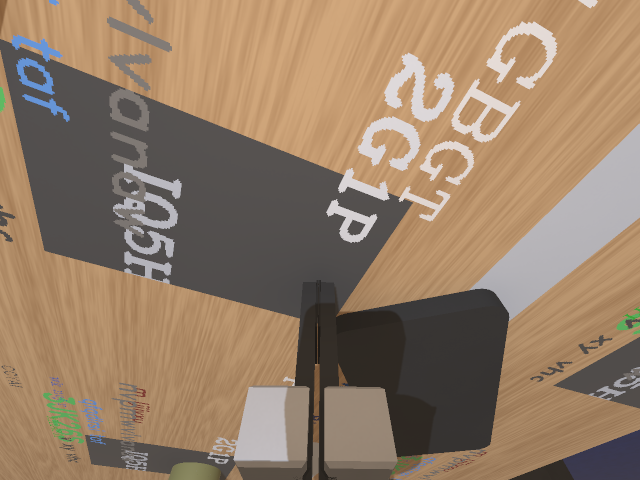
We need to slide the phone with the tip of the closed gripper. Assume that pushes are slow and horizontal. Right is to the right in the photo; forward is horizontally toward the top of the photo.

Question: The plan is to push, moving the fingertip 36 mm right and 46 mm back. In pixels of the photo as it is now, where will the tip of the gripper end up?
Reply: (388, 361)

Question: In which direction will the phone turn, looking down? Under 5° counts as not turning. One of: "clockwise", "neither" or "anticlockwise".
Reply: neither

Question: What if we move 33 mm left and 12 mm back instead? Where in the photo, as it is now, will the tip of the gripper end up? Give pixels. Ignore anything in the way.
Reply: (244, 318)

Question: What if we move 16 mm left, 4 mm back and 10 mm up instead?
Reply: (278, 326)

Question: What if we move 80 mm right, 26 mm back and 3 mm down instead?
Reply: (485, 332)

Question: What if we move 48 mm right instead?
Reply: (434, 300)

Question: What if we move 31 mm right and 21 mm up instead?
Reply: (405, 344)
